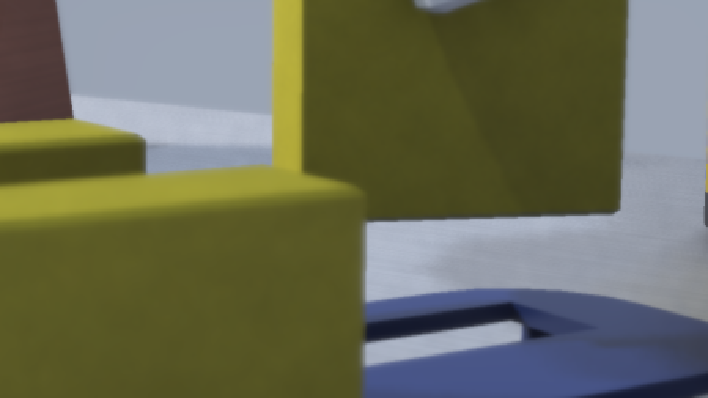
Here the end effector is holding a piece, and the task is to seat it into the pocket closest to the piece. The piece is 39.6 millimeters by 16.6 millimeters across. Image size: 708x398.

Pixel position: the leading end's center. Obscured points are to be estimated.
(443, 208)
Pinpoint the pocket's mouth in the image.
(429, 333)
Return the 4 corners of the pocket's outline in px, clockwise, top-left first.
(253, 339), (511, 301), (599, 328), (332, 371)
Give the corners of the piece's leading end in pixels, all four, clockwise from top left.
(278, 203), (567, 194), (612, 214), (305, 224)
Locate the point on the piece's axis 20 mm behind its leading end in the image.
(446, 45)
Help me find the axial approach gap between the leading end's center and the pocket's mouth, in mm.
16.0 mm
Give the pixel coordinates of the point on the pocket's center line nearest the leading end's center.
(431, 207)
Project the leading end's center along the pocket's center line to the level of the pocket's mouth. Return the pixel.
(440, 334)
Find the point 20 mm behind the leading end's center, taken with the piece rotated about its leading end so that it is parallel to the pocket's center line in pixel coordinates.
(446, 45)
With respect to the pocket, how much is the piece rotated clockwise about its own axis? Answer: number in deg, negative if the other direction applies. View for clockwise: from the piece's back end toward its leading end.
+20.1
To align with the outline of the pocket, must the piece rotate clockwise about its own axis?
No
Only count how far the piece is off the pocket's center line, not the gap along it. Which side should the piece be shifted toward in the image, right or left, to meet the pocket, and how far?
Left, 1.4 mm
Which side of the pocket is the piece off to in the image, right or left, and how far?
Right, 1.4 mm
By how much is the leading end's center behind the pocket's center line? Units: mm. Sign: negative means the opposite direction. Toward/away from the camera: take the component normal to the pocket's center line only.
-0.5
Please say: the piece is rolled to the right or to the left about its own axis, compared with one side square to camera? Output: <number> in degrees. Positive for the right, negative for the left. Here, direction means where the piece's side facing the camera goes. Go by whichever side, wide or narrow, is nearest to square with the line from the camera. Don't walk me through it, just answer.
+17.2
